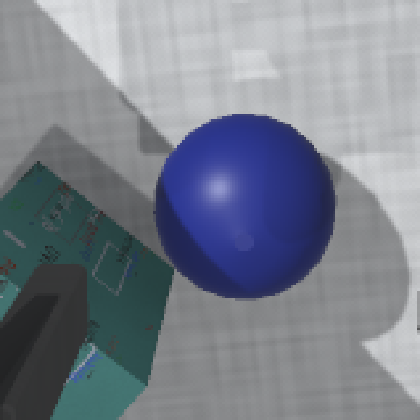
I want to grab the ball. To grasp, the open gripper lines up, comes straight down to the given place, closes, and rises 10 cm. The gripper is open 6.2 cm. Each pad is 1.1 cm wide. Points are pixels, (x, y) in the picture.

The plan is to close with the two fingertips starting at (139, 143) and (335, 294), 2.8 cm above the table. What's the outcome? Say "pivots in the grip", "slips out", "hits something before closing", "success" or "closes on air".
success
